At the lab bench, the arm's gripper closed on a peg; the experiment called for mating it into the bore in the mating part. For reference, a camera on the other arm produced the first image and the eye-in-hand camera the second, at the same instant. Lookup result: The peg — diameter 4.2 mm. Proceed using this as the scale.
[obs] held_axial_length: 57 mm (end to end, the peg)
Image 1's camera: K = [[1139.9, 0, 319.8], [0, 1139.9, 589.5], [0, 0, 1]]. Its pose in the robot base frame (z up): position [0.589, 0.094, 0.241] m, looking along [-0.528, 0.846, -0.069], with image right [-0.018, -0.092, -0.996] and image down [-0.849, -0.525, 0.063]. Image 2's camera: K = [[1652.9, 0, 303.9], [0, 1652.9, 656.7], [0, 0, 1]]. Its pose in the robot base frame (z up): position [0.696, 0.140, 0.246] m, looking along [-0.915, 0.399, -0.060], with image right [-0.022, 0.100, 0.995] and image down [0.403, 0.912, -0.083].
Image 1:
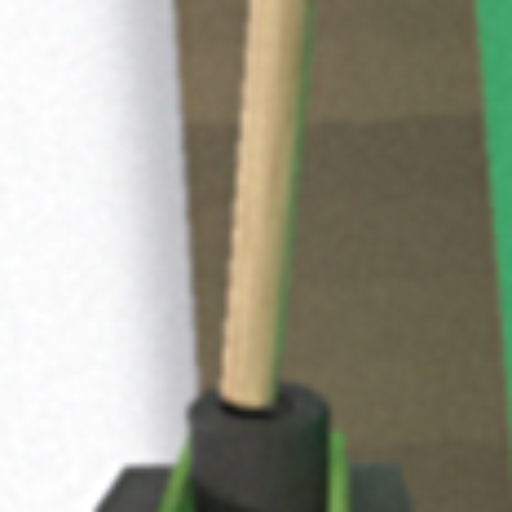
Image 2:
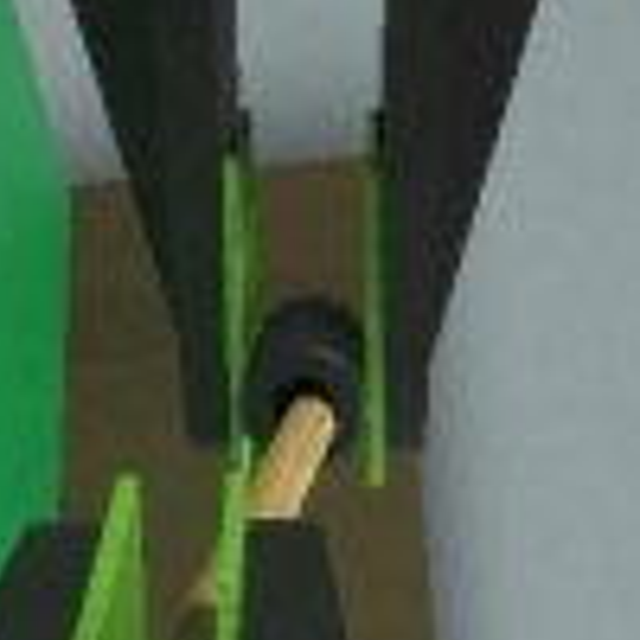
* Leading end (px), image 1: (249, 395)
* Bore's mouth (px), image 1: (258, 404)
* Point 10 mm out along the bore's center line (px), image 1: (253, 277)
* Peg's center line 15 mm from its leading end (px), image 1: (266, 198)
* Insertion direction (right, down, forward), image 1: [0.01, 0.85, 0.53]
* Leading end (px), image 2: (310, 422)
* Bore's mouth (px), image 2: (302, 411)
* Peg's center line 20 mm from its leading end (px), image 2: (272, 500)
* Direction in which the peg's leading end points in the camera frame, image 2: [0.15, -0.43, 0.89]
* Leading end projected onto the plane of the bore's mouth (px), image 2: (310, 421)
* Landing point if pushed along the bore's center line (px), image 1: (250, 400)
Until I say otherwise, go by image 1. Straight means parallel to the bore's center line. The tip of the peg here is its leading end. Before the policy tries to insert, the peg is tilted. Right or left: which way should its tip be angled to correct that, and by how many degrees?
Right, 7 degrees
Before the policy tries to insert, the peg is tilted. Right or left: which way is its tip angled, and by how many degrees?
Left, 7 degrees
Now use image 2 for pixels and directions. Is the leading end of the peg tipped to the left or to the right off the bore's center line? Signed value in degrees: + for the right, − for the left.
6
